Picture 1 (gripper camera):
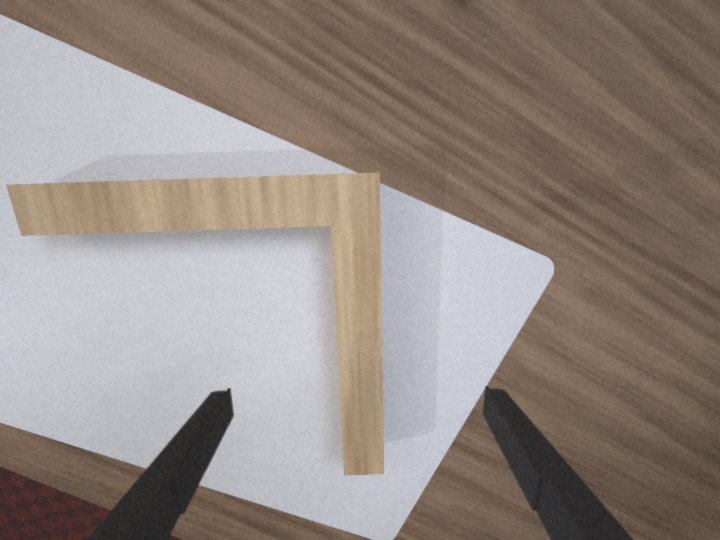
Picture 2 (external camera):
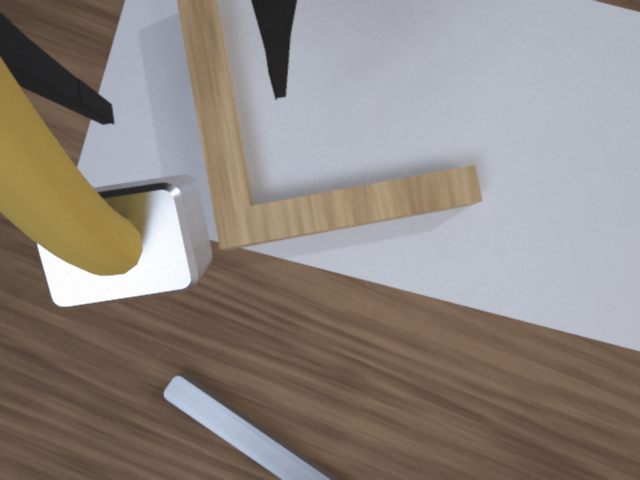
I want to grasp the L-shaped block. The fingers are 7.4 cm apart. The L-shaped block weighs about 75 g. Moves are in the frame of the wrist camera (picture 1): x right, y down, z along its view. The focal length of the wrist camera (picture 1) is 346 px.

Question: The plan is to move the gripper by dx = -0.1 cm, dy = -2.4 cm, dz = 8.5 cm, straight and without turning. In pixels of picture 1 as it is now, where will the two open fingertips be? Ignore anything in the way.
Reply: (289, 297) and (426, 296)

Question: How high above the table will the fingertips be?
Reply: -0.9 cm

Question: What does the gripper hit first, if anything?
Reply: The table
